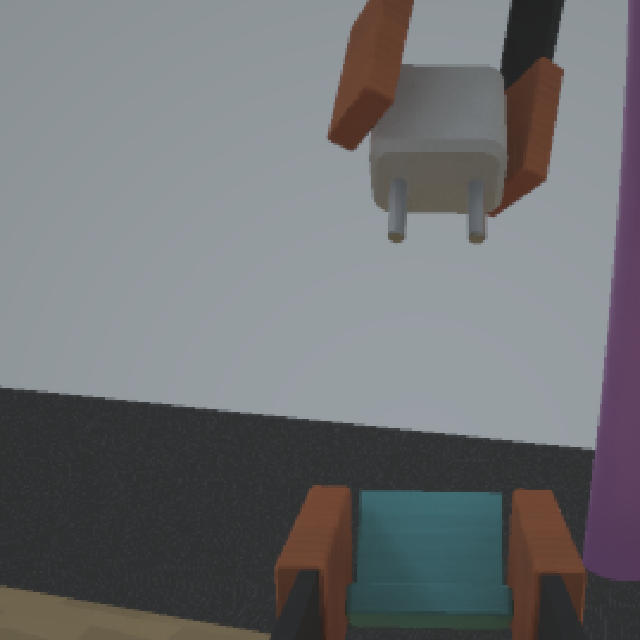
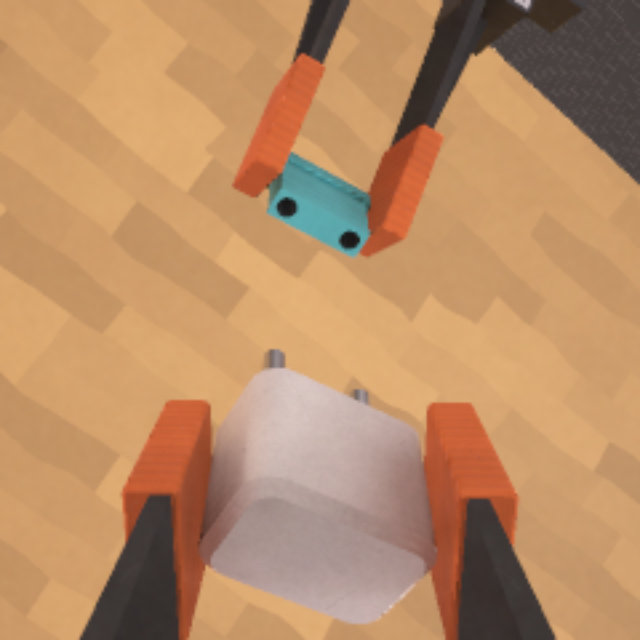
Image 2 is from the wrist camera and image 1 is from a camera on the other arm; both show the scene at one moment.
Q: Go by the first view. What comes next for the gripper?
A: It's lined up and straight, so guide it straight in.
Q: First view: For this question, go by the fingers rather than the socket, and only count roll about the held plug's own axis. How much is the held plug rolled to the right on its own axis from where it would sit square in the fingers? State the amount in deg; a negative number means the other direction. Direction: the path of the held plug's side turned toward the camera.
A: -29.9
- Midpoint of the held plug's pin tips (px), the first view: (436, 238)
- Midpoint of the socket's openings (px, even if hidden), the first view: (430, 500)
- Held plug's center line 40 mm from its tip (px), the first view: (438, 119)
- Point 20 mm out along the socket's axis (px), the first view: (432, 411)
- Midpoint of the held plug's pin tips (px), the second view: (317, 376)
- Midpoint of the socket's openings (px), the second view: (318, 224)
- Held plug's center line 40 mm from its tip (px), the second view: (317, 529)
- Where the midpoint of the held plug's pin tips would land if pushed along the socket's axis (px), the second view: (316, 224)
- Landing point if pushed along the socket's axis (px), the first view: (432, 500)
